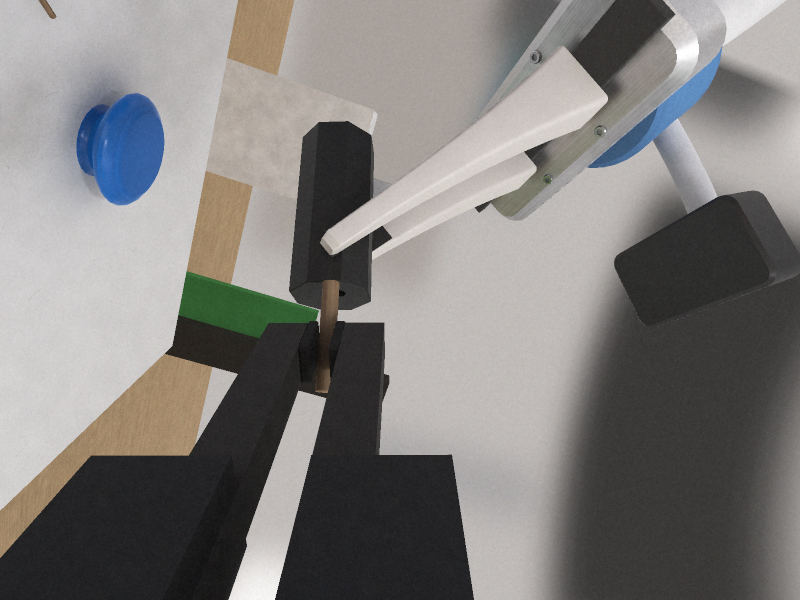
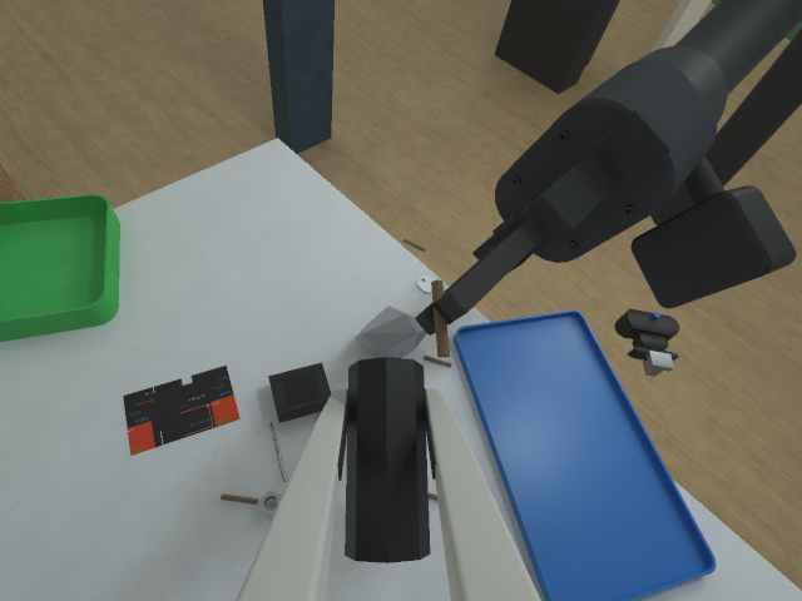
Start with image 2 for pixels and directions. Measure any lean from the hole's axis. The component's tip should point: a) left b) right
a
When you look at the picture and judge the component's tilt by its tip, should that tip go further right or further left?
The tip should go further left.
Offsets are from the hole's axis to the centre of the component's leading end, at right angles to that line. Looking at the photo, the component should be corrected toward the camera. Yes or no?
Yes
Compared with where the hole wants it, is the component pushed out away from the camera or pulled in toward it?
Pushed out
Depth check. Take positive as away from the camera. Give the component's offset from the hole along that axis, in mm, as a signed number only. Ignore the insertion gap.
+6
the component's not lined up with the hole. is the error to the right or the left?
to the right
